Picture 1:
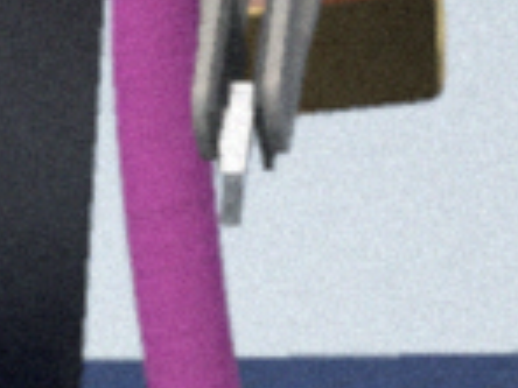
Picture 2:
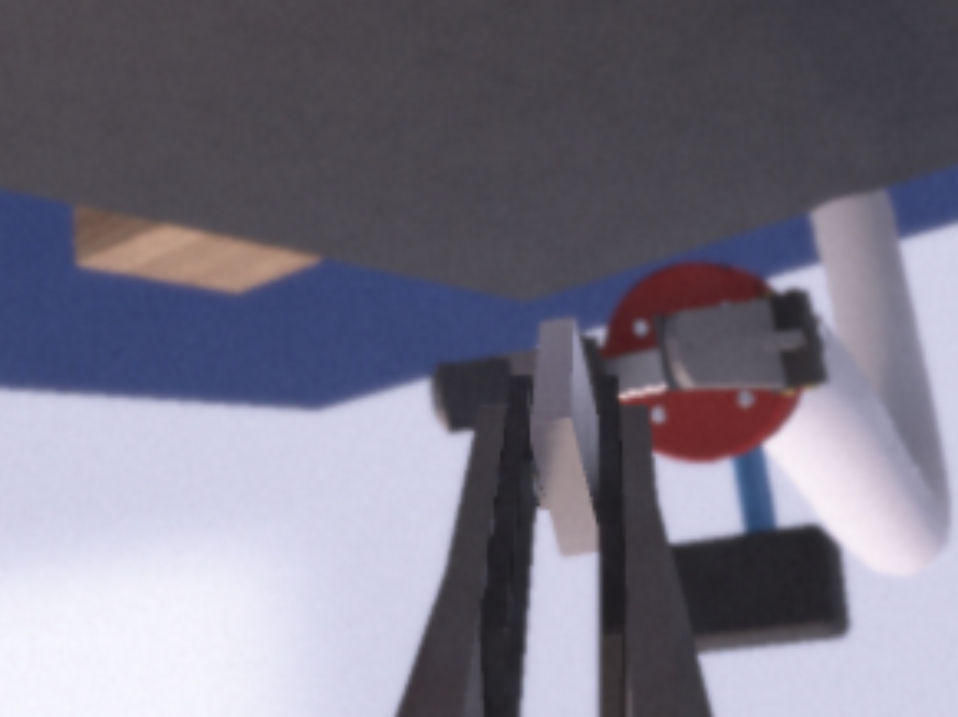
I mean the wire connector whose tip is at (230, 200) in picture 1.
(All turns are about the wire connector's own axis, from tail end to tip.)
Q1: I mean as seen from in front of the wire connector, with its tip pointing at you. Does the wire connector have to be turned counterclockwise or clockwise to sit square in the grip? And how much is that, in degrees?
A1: 11° counterclockwise

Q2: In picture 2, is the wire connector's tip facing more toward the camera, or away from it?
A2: Away

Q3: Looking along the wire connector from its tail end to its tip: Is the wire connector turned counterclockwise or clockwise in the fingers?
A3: Counterclockwise

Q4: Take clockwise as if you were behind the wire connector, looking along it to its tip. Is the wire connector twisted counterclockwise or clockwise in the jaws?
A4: Counterclockwise
